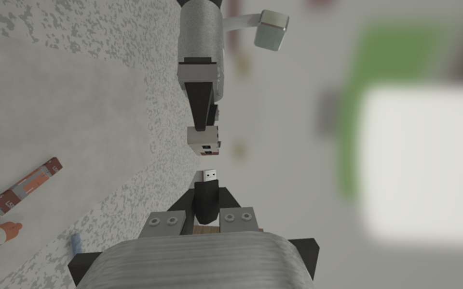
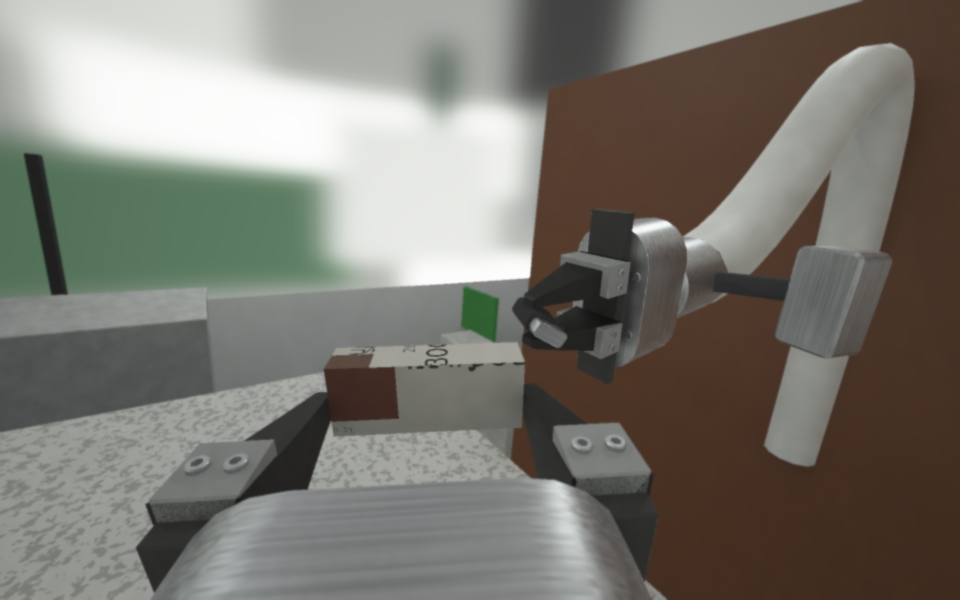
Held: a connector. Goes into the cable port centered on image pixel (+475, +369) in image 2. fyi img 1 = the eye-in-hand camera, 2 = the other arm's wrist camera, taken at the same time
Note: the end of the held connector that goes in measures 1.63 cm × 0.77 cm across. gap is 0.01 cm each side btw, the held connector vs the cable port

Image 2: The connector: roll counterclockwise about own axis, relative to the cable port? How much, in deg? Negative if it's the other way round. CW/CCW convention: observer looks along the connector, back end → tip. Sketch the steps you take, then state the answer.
Across its tip, its midline runs from (546, 342) to (555, 328)
Matched to the cable port, that would run from (550, 343) to (551, 327)
So it's rolled about 32° counterclockwise
Answer: 32
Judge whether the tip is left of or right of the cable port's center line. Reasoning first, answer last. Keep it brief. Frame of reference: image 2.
Tip at (550, 335), cable port at (475, 369)
Gap along the axis ≈ 24.3 mm
Pushed straight in, it lands at (566, 361)
Its miss has a component of 88.3 px right
Scale that way ≈ 2.55 px/mm
Offset = 88.3 / 2.55 = 34.6 mm
Answer: Right
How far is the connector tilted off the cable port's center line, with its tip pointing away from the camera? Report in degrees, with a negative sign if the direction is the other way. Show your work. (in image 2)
Tip at (550, 335)
30 mm back along its center line: (530, 311)
If it were straight, that would be at (536, 311)
The difference has a component of 2.4 px toward the camera
At about 1.72 px/mm, that's 2.4 / 1.72 = 1.4 mm
Its back end leans asin(1.4 / 30) = 3° that way, so its tip points away from the camera
Answer: 3
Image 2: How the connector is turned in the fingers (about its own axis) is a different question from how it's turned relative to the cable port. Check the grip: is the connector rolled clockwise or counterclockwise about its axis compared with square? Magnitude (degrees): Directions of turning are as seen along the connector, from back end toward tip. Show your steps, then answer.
Across its tip, its midline runs from (546, 342) to (555, 328)
Square in the fingers, that would run from (550, 343) to (551, 327)
So it's rolled about 32° counterclockwise
Answer: Counterclockwise, 32°
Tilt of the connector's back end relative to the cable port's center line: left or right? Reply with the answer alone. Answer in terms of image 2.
Left
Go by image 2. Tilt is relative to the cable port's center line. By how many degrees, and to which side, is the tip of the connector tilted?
6° to the right
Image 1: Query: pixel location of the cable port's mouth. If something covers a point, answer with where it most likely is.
(206, 147)
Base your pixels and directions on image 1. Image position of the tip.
(206, 169)
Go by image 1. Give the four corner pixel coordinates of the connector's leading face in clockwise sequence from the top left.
(195, 170), (208, 169), (216, 169), (204, 170)
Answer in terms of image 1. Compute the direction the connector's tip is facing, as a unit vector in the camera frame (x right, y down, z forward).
[-0.05, -0.99, 0.11]
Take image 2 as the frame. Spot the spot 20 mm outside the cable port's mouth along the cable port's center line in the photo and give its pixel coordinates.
(472, 346)
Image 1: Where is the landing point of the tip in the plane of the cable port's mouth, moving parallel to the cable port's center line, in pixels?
(205, 137)
